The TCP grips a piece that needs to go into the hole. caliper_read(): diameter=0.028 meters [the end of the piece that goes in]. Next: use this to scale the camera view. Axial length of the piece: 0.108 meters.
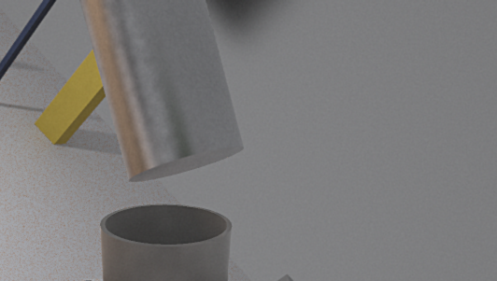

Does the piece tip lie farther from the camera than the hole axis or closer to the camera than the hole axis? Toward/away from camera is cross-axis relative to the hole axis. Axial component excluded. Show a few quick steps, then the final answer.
Tip at (185, 165), hole at (165, 221)
Gap along the axis ≈ 15.8 mm
Pushed straight in, it lands at (183, 227)
Its miss has a component of 5.7 px closer to the camera
Scale that way ≈ 1.26 px/mm
Offset = 5.7 / 1.26 = 4.5 mm
Final answer: closer
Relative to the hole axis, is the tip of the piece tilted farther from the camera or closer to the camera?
closer
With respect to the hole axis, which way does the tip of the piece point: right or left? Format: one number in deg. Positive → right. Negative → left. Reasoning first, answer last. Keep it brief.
Tip at (185, 165)
30 mm back along its center line: (152, 41)
If it were straight, that would be at (190, 22)
The difference has a component of 38.1 px left
At about 4.5 px/mm, that's 38.1 / 4.5 = 8.5 mm
Its rear end leans asin(8.5 / 30) = 16° that way, so its tip points right
Final answer: 16
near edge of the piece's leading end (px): (181, 158)
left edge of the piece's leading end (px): (129, 181)
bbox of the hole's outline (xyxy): [104, 205, 227, 244]
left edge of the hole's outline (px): (105, 220)
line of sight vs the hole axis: 71°
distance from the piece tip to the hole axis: 6.5 mm
